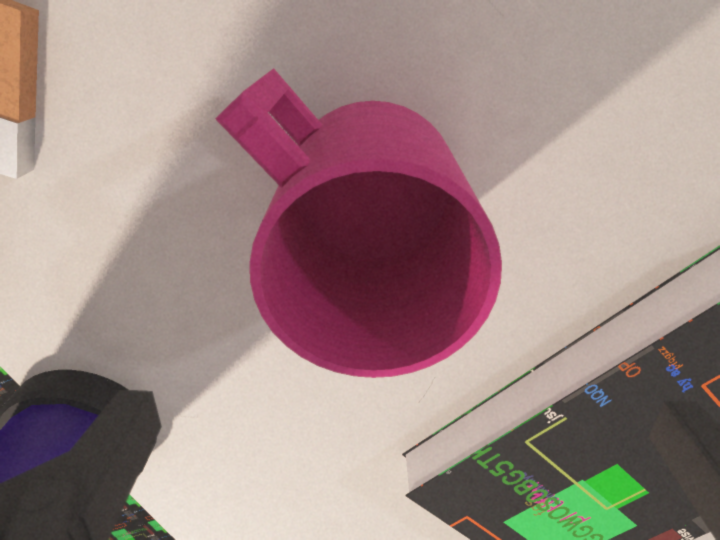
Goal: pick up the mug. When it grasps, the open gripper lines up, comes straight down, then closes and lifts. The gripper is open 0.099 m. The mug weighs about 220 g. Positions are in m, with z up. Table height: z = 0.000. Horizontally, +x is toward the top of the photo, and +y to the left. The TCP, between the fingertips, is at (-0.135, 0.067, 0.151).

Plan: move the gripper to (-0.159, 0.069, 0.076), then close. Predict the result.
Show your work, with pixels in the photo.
Open fingertips: (246, 304) and (521, 309)
Their height above the table: 0.076 m
Way in: clear.
The fingers overlap it by 0.012 m from their tips.
Width at the pads: 0.073 m
Once gripped, the pads press on it about 20° from head-on.
Weight: about 220 g
Center of mass: (363, 208), 0.023 m horizontally from the middle of where it's gripped
The pads can hold that.
Answer: It's held firmly, and lifts cleanly.

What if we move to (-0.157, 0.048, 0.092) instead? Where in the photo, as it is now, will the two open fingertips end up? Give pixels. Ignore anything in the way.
(297, 327) and (599, 333)

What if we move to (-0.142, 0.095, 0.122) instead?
(100, 346) and (481, 354)
